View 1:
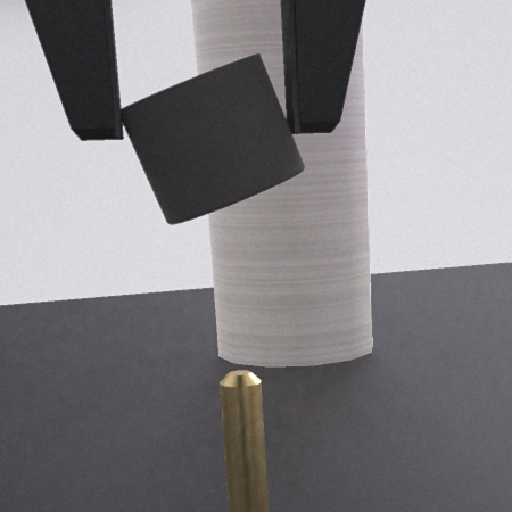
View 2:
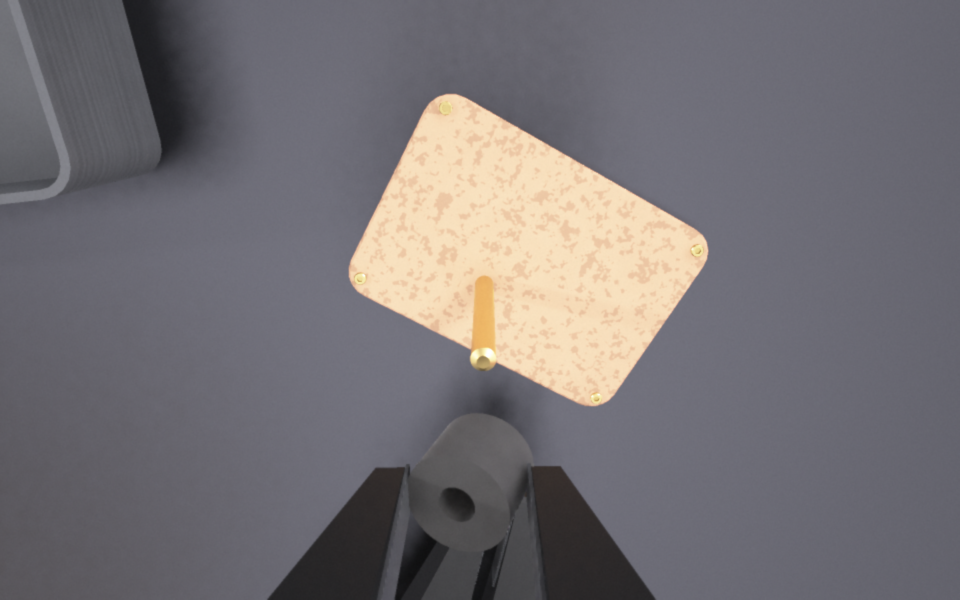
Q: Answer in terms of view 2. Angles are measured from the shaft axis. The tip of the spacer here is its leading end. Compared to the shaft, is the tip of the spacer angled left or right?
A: Right.
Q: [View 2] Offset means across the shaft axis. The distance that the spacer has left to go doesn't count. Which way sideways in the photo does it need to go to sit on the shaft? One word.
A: left
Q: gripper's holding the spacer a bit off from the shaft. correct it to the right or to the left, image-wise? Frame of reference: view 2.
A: to the left
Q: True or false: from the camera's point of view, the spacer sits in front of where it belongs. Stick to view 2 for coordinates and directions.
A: False
